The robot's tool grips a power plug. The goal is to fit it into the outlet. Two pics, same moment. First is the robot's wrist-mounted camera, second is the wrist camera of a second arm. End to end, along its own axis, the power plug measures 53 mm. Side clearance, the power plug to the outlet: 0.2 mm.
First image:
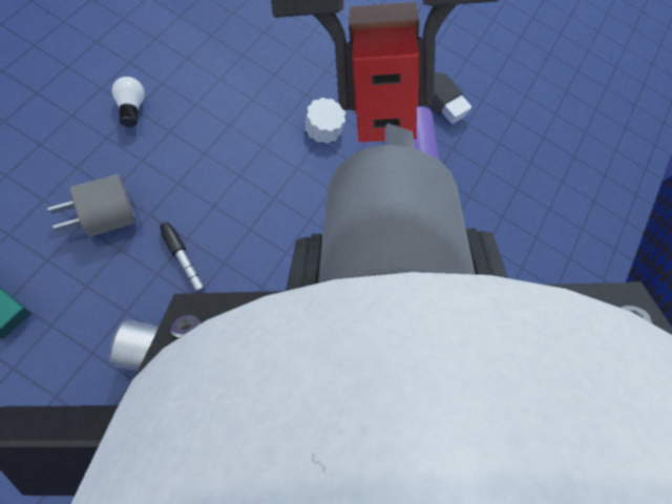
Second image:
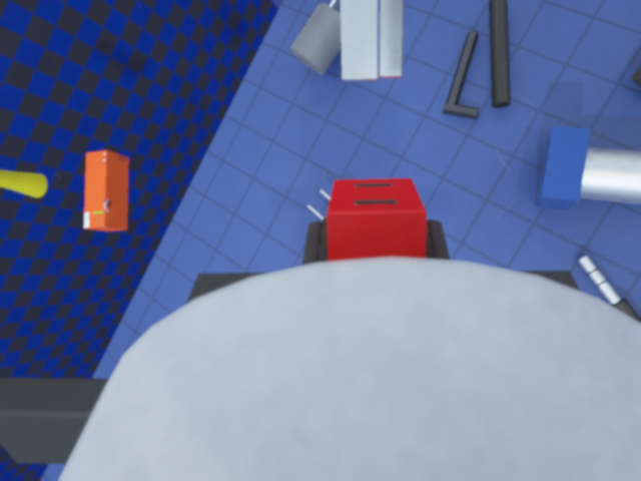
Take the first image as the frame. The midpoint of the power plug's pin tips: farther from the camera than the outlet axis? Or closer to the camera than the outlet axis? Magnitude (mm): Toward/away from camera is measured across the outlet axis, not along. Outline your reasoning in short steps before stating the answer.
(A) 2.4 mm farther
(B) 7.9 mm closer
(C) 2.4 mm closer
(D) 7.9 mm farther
The first image: tip at (388,151), outlet at (386,102)
The second image: tip at (374,79), outlet at (374,193)
Let g be the gap along the axis, d the offset away from the first image's camera, and s the offset to the right in the first image
s ≈ -0.2 mm
In the first image it looks 11.5 mm out along the axis: 0.46 g + 0.89 d = 11.5
In the second image it looks 20.3 mm out along the axis: 0.97 g + 0.25 d - 0.02 s = 20.3
Solving: g = 20.3 mm, d = 2.4 mm
Answer: A
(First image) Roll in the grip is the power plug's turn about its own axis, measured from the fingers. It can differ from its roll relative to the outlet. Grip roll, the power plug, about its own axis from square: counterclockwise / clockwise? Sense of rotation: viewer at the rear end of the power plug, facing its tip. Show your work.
Across its tip, its midline runs from (376,147) to (400,155)
Square in the fingers, that would run from (375,151) to (401,150)
So it's rolled about 23° clockwise
Answer: Clockwise
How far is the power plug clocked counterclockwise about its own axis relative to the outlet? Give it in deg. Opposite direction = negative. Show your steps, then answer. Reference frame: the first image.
Across its tip, its midline runs from (376,147) to (400,155)
Matched to the outlet, that would run from (375,151) to (401,150)
So it's rolled about 23° clockwise
Answer: -23
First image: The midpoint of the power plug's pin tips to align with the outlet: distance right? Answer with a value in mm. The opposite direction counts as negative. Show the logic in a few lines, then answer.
Tip at (388,151), outlet at (386,102)
Gap along the axis ≈ 20.4 mm
Pushed straight in, it lands at (386,109)
Its miss has a component of 0.9 px left
Scale that way ≈ 3.73 px/mm
Offset = 0.9 / 3.73 = 0.2 mm
Answer: 0.2
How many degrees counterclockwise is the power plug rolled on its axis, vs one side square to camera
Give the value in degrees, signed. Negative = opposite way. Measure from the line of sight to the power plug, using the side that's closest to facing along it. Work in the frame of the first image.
-24
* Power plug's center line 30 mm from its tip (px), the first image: (392,234)
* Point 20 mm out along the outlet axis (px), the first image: (388,142)
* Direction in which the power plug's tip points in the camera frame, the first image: [0.04, -0.70, 0.72]
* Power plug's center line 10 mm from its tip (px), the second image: (374,18)
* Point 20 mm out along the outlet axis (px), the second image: (374,82)
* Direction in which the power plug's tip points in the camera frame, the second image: [0.04, 0.94, 0.35]
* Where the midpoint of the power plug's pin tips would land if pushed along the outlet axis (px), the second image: (374,190)
